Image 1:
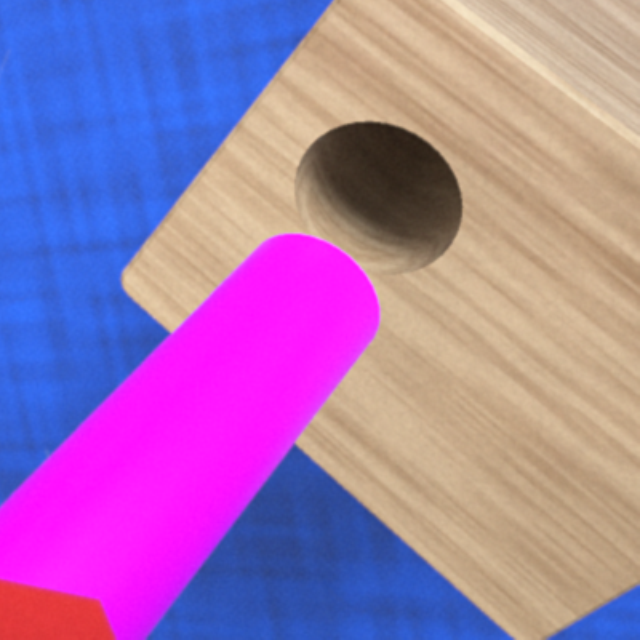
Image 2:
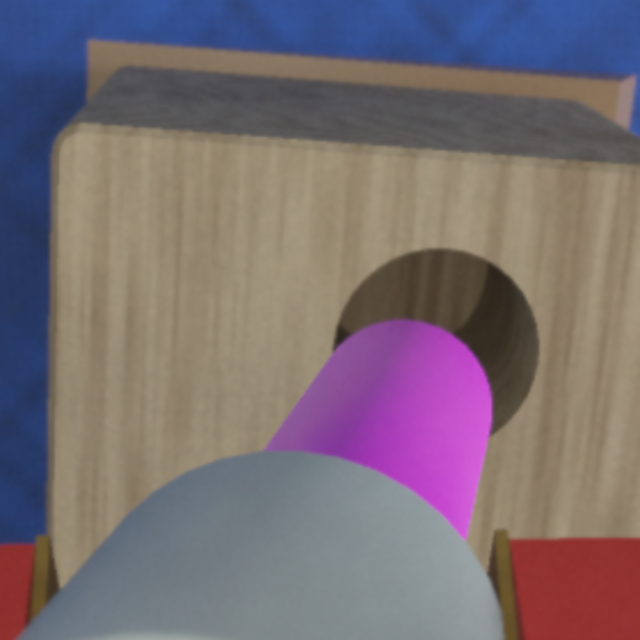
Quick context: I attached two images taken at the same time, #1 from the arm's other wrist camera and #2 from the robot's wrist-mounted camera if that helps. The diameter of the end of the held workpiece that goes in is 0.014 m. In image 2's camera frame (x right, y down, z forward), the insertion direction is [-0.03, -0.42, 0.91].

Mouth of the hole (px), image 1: (375, 199)
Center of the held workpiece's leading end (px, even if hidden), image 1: (314, 292)
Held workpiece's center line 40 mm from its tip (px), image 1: (78, 563)
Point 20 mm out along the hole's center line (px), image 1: (314, 279)
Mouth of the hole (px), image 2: (436, 353)
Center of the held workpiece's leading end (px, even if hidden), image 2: (403, 408)
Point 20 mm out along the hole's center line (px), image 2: (458, 411)
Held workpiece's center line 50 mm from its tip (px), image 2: (318, 599)
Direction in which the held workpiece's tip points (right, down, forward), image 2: [0.13, -0.38, 0.92]
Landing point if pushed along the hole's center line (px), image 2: (390, 363)
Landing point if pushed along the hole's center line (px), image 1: (361, 229)
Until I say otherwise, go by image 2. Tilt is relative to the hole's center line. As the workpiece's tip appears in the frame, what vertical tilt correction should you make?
Tip tilted up
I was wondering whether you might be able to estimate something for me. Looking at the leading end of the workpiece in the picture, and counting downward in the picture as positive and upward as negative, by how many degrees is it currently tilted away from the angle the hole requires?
+3°
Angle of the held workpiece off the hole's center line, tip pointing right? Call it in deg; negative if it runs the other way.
9
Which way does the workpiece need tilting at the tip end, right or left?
Left
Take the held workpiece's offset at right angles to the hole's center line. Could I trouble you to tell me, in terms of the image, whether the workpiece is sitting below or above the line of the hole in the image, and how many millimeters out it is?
Below, 1 mm
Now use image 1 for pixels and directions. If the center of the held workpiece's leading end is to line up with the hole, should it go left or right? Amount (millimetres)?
Right, 1 mm
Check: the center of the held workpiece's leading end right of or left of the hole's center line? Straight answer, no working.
Left
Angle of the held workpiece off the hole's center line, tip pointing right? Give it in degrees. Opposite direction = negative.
6
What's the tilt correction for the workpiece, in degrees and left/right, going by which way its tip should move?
6° left
